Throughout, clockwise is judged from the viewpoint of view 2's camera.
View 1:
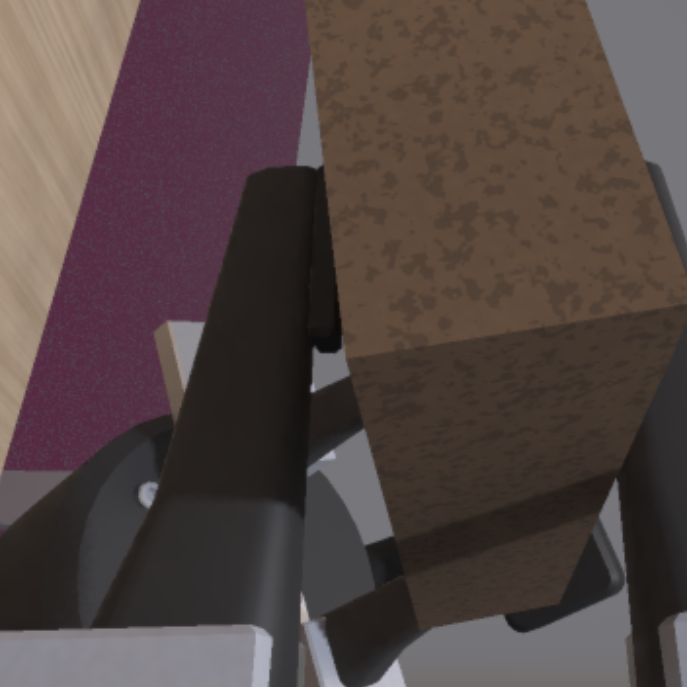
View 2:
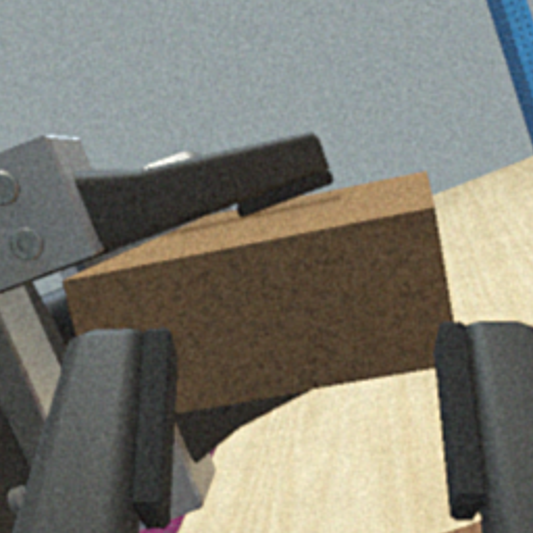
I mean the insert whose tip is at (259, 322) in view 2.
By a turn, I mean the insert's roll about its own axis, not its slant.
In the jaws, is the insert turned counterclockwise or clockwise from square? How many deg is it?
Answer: 8.6 degrees clockwise
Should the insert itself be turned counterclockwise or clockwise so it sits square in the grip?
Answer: counterclockwise
